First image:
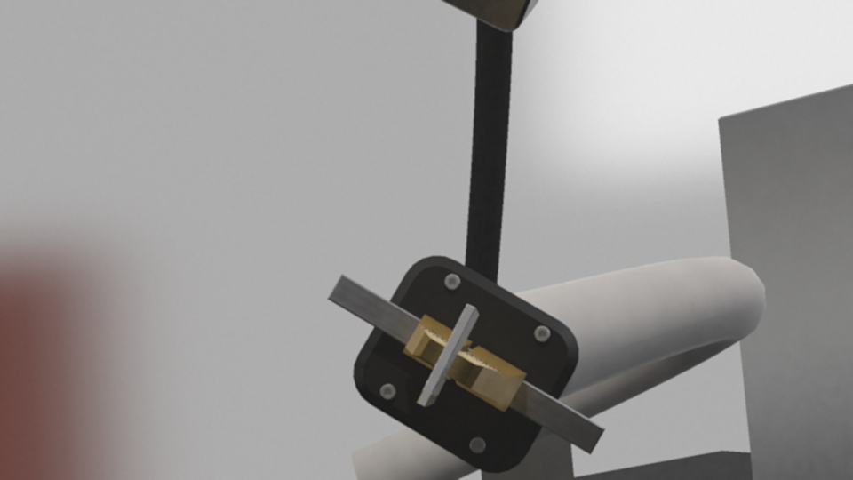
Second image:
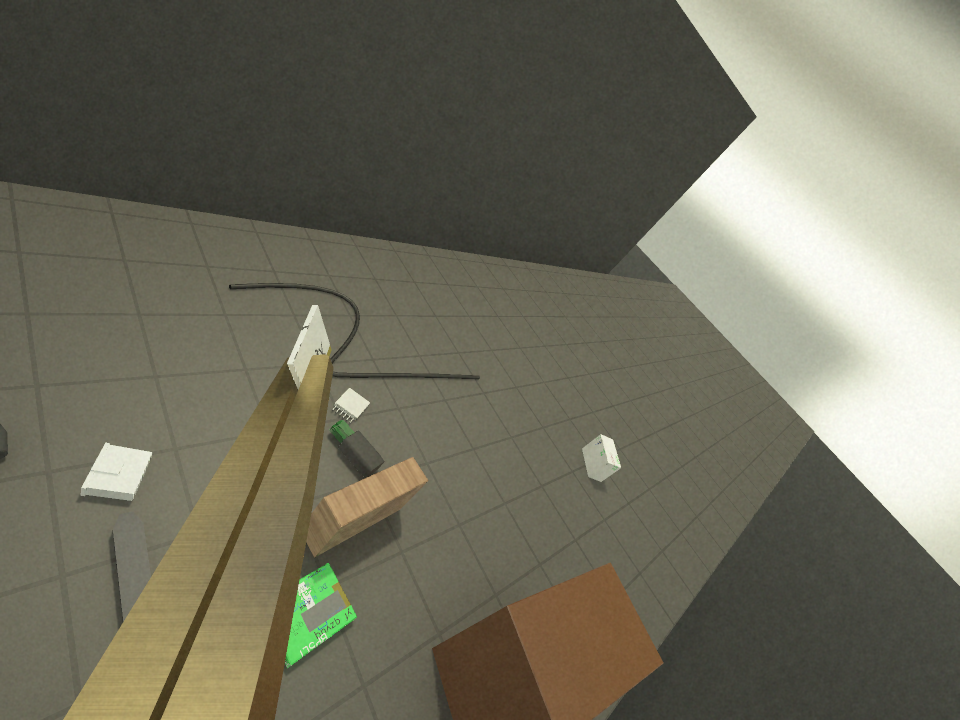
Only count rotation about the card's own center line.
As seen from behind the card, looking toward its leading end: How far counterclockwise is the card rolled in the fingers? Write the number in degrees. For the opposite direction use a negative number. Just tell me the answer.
-3
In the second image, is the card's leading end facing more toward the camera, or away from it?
away
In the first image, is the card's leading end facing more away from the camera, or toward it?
toward
